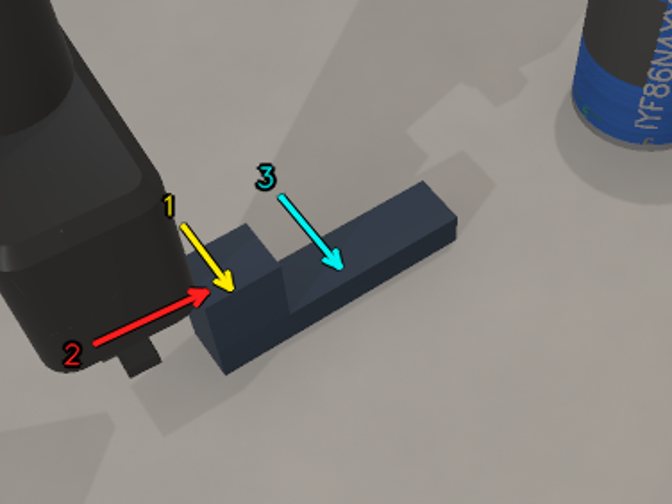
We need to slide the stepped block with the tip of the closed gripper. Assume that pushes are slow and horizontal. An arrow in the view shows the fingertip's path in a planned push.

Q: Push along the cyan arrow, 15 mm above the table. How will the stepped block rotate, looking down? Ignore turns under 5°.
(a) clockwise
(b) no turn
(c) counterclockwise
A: a
